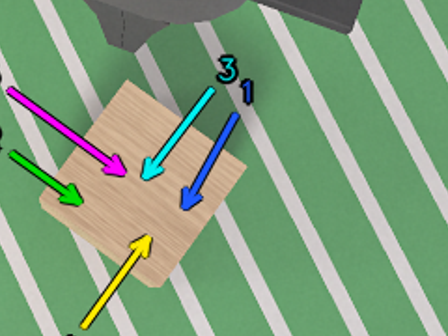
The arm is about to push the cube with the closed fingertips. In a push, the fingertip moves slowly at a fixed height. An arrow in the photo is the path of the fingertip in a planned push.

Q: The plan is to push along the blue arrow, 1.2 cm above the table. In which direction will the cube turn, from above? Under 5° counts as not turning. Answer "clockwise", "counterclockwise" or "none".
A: clockwise
